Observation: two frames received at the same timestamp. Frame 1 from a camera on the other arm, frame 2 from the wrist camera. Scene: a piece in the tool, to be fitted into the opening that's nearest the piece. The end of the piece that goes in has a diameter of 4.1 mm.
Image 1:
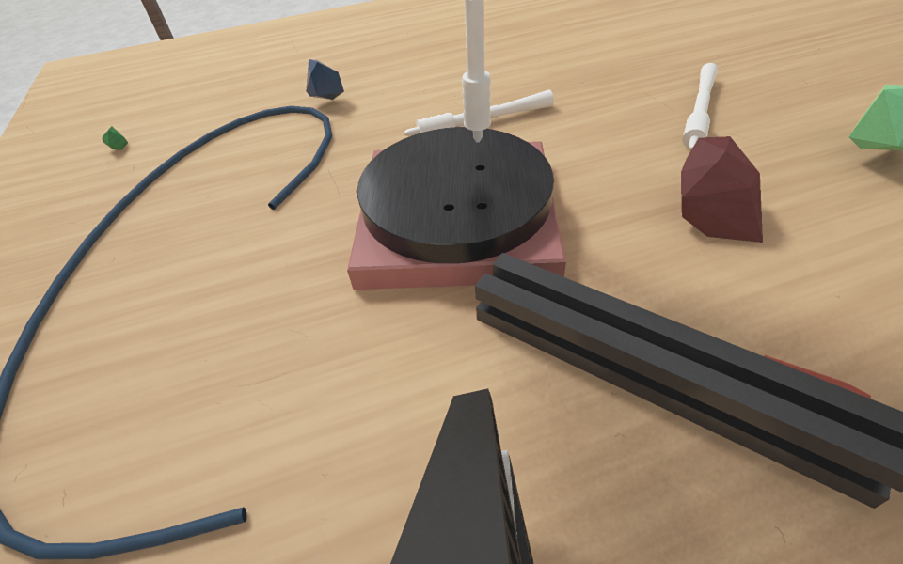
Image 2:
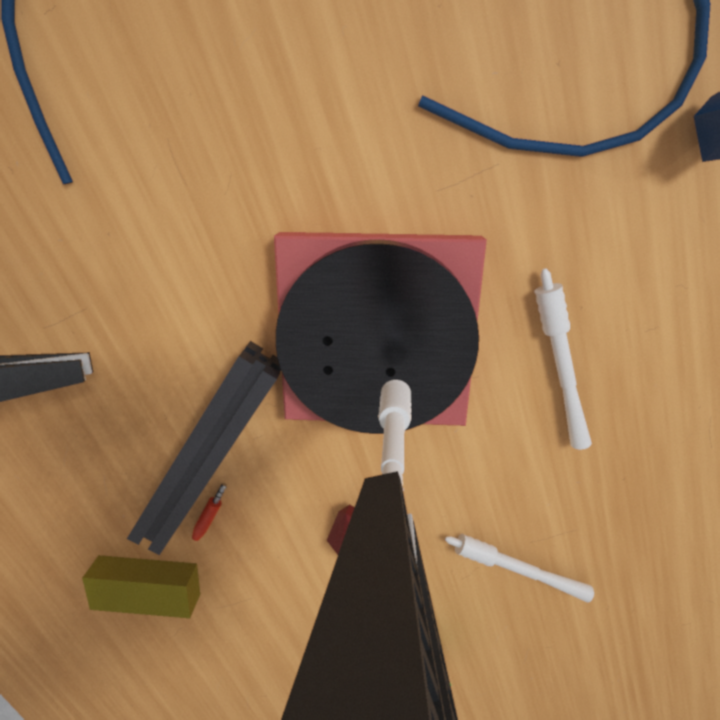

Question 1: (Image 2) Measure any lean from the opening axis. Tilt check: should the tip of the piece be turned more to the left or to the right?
left

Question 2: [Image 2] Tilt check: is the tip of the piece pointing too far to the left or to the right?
right

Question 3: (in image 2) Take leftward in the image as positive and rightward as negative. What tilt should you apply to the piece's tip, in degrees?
2°

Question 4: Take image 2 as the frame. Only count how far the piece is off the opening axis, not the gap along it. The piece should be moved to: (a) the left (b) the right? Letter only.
a
